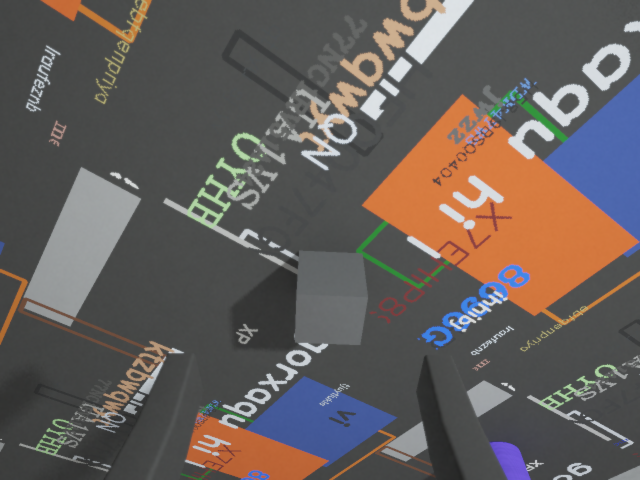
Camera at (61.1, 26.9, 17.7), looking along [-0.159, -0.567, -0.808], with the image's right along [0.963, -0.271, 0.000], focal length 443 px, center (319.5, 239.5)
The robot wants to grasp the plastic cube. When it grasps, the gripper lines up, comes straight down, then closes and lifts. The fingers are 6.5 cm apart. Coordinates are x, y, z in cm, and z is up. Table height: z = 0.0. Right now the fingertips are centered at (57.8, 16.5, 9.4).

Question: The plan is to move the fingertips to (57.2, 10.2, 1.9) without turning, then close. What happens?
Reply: It's held firmly, and lifts cleanly.

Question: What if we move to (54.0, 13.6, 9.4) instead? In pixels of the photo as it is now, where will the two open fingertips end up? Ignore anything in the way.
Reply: (132, 442) and (320, 444)
